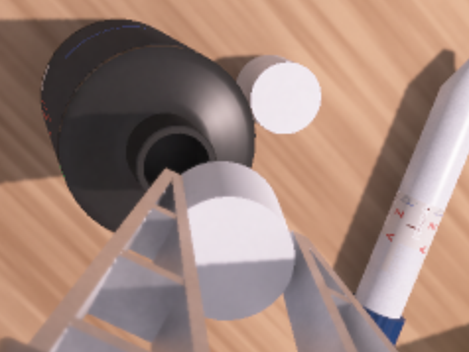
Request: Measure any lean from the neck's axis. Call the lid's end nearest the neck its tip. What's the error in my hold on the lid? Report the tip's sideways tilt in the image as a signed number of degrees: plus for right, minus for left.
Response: 10°
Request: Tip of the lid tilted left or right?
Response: Right
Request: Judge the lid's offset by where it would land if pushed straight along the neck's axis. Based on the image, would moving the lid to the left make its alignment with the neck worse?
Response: No
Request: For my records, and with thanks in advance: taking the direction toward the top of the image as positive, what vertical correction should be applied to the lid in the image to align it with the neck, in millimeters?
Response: +1.4 mm
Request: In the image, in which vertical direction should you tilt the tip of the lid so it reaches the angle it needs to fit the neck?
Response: Down
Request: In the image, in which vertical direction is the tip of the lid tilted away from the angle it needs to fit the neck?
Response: Up
